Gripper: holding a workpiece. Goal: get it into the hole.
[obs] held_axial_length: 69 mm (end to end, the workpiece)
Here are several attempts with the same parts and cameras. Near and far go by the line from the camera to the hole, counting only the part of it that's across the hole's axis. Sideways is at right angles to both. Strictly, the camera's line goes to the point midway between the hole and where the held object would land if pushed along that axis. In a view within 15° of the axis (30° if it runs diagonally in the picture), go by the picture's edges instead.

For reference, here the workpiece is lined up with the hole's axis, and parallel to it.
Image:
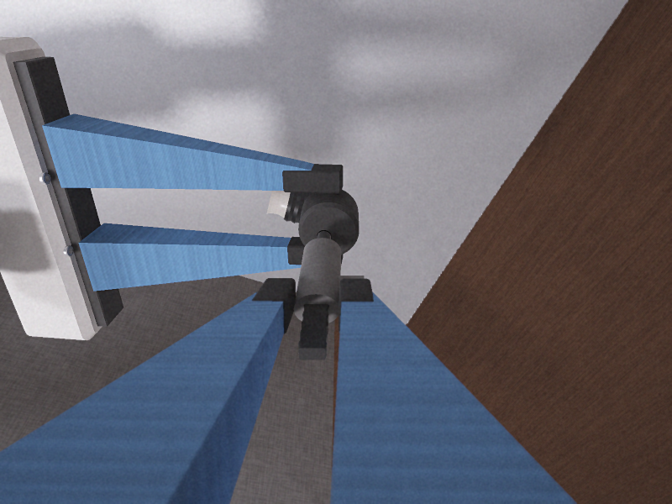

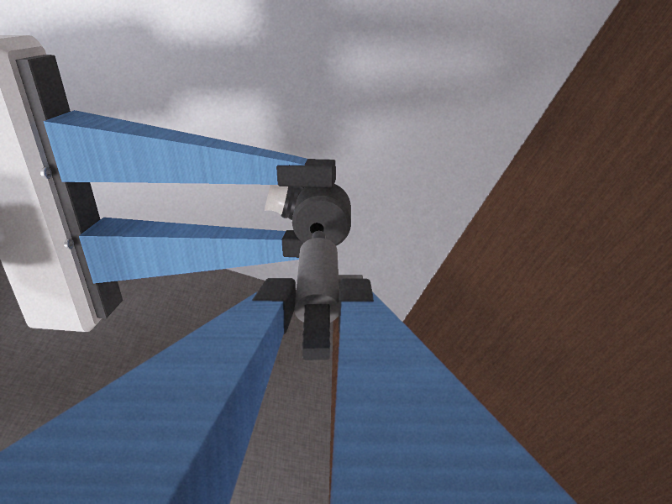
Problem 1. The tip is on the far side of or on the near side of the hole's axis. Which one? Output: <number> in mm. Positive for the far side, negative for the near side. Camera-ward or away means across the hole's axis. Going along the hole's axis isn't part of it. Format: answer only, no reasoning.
-0.2

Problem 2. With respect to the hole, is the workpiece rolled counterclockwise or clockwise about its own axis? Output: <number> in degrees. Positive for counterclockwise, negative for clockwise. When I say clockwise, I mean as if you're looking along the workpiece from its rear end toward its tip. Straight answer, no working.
0

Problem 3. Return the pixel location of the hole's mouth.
(317, 229)

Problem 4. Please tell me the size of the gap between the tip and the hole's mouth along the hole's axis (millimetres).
6.6 mm

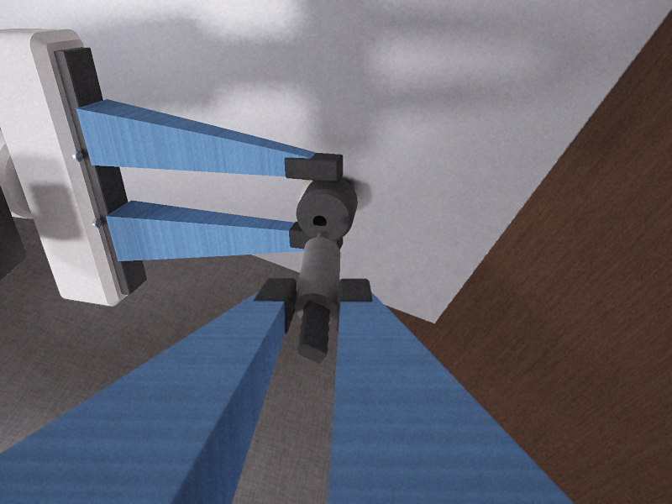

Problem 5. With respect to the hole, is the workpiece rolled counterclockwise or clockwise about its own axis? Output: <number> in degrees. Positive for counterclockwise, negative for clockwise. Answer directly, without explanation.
-31

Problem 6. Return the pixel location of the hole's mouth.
(319, 221)

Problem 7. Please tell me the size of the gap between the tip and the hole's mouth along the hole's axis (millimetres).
11.5 mm

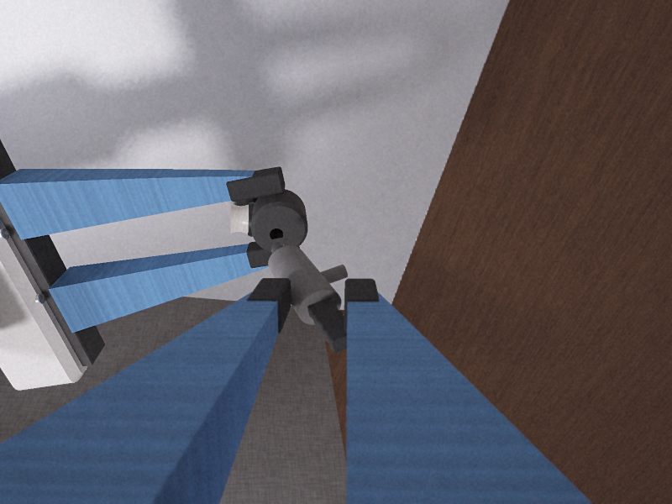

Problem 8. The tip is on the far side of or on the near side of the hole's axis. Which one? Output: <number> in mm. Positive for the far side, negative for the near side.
-1.8

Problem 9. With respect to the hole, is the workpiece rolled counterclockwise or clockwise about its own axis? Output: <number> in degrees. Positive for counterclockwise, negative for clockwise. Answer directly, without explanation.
0

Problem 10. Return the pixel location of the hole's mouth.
(276, 234)

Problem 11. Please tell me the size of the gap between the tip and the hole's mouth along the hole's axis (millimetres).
16.5 mm
